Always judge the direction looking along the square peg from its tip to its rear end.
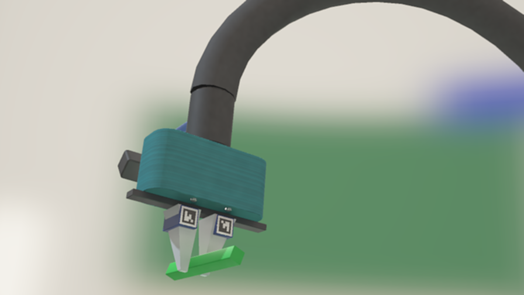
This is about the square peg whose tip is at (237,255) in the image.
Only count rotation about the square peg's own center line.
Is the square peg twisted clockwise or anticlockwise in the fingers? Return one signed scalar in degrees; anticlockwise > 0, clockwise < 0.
-19.3
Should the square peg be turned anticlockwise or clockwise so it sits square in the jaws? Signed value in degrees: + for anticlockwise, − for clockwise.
19.3
